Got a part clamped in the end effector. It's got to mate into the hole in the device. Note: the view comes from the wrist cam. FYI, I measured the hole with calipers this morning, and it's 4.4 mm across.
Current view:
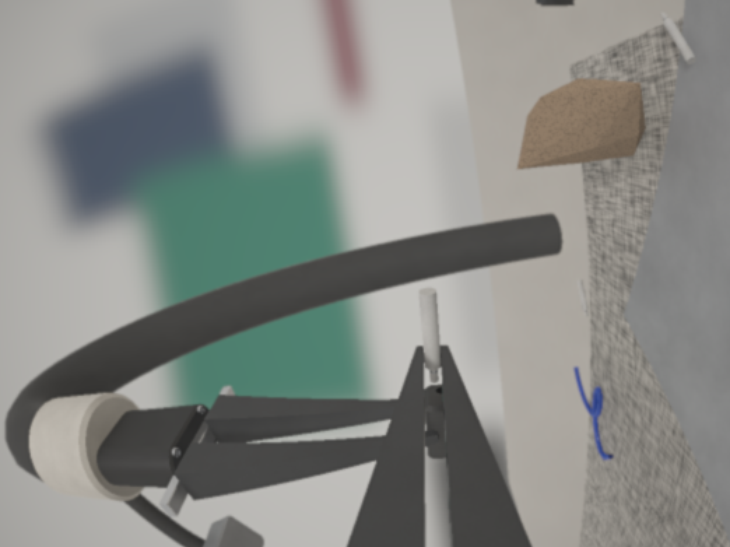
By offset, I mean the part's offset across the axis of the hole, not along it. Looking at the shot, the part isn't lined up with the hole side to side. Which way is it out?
Left
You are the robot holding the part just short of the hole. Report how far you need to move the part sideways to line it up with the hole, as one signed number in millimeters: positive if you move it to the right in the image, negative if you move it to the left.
+2.7 mm
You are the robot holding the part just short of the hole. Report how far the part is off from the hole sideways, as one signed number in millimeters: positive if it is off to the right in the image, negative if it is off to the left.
-2.7 mm
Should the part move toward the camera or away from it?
away
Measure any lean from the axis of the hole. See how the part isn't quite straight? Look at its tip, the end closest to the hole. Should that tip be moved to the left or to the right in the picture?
Left
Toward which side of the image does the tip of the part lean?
Right
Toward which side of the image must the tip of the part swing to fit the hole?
Left
